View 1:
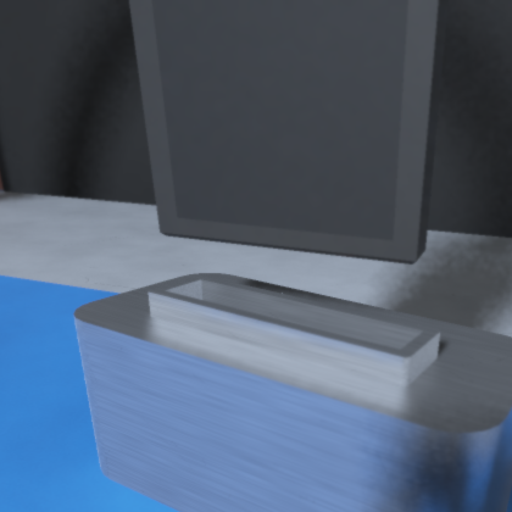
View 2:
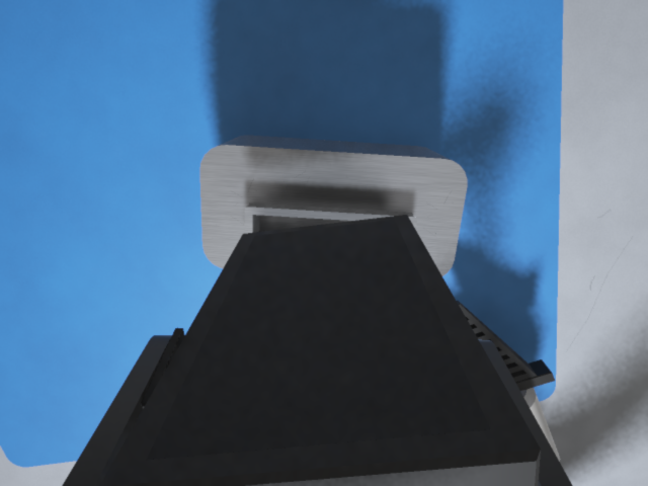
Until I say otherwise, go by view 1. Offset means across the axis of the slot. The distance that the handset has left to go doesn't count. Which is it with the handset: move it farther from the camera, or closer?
Move it closer to the camera, 4.5 mm.

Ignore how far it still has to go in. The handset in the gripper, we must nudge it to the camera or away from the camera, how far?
To the camera, 4.5 mm.

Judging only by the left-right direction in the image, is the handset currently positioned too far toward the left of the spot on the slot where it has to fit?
No

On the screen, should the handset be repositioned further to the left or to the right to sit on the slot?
It should be repositioned further to the left.

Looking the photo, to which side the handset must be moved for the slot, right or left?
Left

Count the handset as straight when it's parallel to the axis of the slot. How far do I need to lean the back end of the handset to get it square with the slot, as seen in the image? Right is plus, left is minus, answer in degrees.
1.6°

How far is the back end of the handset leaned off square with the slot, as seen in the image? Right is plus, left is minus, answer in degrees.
-1.6°

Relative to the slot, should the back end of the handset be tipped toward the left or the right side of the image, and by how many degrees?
Toward the right side, 1.6 degrees

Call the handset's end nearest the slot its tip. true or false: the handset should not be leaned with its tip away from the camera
true
